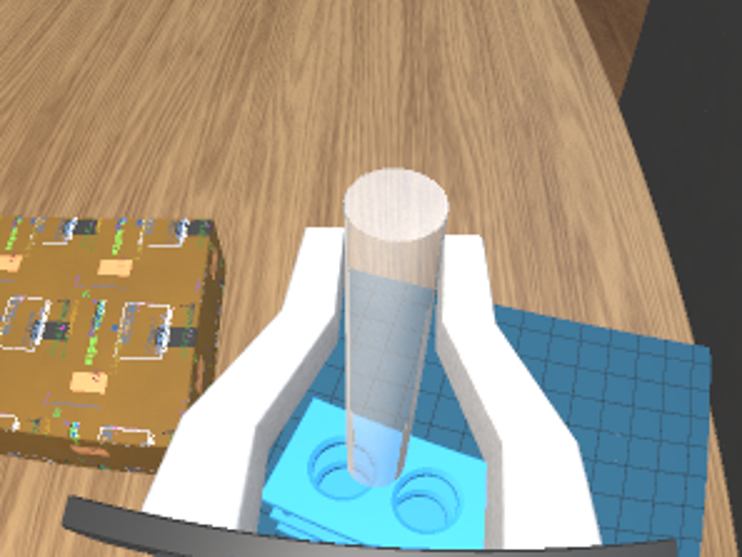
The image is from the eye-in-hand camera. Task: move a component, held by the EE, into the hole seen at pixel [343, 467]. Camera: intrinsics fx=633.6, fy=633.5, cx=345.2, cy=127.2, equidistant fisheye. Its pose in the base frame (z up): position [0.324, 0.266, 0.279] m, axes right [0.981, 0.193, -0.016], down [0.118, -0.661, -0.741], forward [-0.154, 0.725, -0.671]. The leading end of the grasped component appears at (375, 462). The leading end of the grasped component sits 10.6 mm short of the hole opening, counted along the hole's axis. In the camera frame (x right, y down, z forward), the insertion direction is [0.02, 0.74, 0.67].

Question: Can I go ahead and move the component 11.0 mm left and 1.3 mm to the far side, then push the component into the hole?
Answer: Not yet. Tilt the component's top 5 degrees to the near side, pivoting on its leading end. Then make that move, and guide it straight in.

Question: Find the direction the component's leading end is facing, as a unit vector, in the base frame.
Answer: [0.01, -0.08, -1.00]

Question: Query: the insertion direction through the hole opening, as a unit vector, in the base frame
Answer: [0.00, 0.00, -1.00]

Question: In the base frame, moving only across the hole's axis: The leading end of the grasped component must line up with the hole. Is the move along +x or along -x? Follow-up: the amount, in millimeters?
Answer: -x, 11.1 mm

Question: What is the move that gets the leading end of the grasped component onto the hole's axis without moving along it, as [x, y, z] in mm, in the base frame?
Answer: [-11.1, -0.6, 0.0]
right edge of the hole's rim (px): (373, 467)
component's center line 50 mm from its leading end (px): (381, 393)
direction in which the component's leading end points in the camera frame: [0.01, 0.79, 0.61]
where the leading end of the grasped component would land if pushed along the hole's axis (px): (375, 471)
